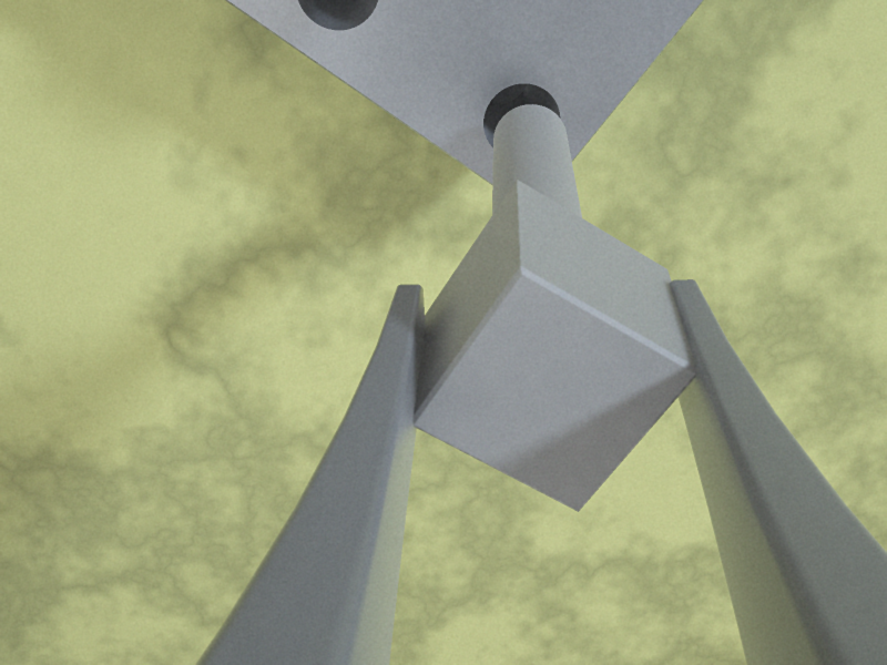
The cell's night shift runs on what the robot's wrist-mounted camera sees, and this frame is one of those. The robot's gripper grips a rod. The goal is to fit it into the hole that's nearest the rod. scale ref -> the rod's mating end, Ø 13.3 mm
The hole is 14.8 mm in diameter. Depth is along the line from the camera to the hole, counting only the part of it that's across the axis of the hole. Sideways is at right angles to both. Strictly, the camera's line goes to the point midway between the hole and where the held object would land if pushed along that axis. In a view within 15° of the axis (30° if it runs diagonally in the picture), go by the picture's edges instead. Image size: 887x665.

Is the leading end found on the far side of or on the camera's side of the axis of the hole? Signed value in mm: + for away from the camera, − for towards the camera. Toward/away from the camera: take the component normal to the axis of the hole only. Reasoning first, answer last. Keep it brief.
Leading end at (530, 140), hole at (521, 122)
Gap along the axis ≈ 10.5 mm
Pushed straight in, it lands at (521, 123)
Its miss has a component of 0.8 px away from the camera
Scale that way ≈ 5.02 px/mm
Offset = 0.8 / 5.02 = 0.2 mm
Answer: +0.2
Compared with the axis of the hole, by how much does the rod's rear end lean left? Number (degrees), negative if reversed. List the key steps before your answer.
Leading end at (530, 140)
50 mm back along its center line: (539, 257)
If it were straight, that would be at (587, 255)
The difference has a component of 42.8 px left
At about 7.35 px/mm, that's 42.8 / 7.35 = 5.8 mm
Its rear end leans asin(5.8 / 50) = 7° that way, so its leading end points right
Answer: +7
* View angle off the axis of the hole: 19°
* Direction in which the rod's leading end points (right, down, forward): [0.04, -0.48, 0.87]
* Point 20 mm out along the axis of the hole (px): (539, 156)
